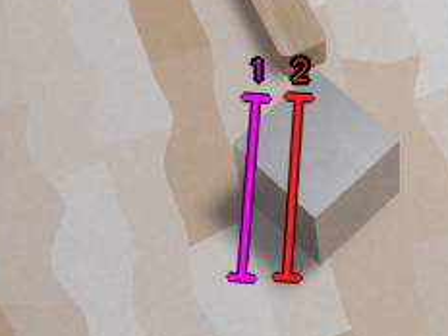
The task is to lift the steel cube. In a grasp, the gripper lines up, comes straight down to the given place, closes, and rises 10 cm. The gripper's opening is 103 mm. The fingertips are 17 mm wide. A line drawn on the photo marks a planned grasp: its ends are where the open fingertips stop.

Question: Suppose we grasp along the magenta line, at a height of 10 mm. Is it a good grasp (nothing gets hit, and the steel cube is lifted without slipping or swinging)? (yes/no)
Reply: no
